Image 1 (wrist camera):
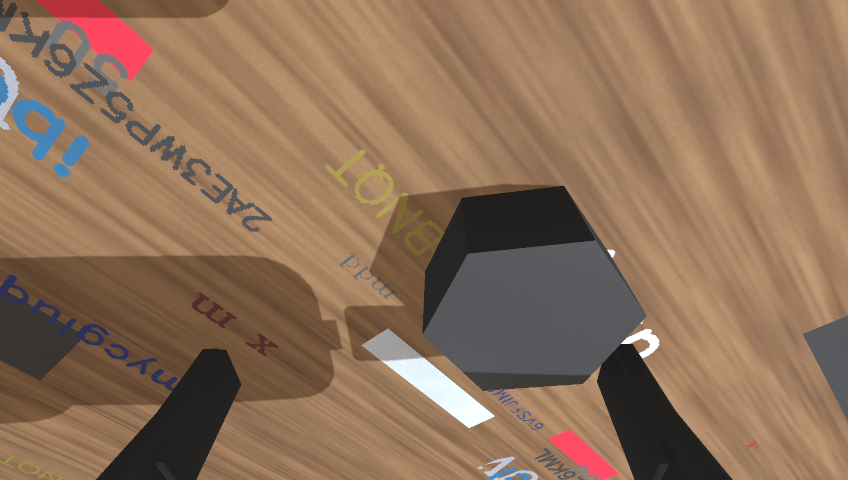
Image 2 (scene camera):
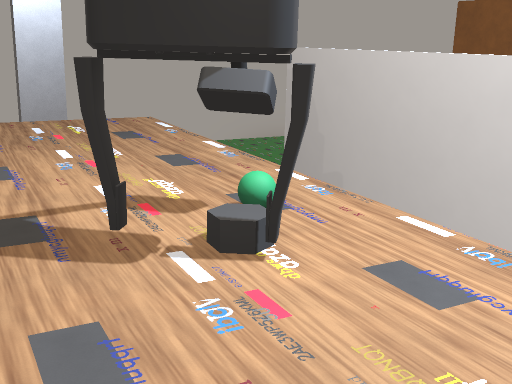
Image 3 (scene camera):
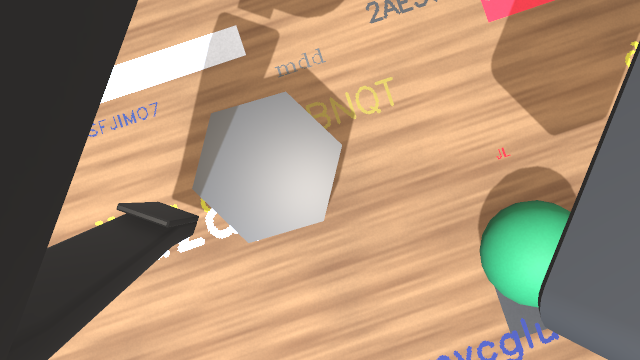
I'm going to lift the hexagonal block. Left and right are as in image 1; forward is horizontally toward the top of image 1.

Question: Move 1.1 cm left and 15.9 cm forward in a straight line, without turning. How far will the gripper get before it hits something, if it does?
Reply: About 1.6 cm
